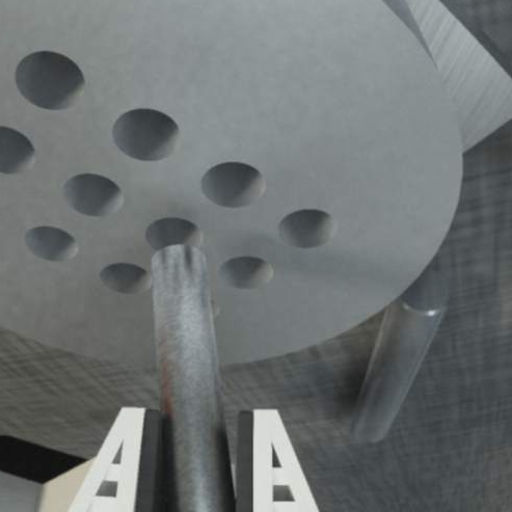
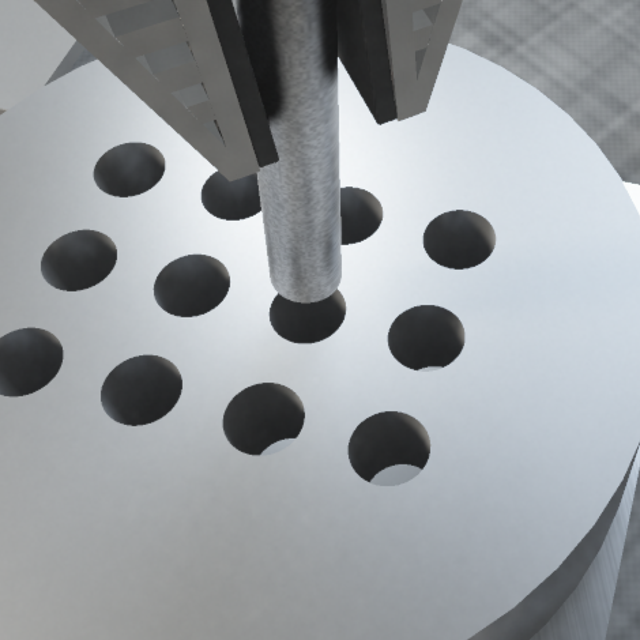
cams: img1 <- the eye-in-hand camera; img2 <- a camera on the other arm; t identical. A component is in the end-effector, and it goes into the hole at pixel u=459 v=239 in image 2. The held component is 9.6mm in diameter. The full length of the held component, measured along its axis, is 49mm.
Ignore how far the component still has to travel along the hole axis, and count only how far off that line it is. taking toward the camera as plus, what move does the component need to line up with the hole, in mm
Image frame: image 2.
-6.9 mm
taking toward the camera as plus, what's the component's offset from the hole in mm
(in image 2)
+6.9 mm
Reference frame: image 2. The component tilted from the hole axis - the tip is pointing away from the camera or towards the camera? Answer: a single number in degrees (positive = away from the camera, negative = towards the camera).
-2
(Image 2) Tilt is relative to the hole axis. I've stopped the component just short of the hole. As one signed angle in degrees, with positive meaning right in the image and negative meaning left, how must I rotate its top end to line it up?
-8°
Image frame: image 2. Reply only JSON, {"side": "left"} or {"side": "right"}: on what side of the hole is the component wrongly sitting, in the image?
{"side": "left"}
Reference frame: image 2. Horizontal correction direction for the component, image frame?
right
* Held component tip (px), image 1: (178, 261)
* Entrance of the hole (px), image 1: (307, 229)
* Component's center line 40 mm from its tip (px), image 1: (199, 482)
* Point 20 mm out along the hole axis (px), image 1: (315, 322)
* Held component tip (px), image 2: (305, 274)
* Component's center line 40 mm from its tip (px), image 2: (288, 27)
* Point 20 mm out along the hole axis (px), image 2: (454, 145)
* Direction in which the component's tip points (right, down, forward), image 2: [-0.14, 0.50, 0.85]
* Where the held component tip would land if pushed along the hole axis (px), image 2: (314, 301)
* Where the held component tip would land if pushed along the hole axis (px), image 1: (181, 233)
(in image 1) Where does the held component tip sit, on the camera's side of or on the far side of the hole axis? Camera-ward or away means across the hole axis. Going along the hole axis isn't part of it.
Far side
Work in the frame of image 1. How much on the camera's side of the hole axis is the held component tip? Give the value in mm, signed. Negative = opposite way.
-1.1
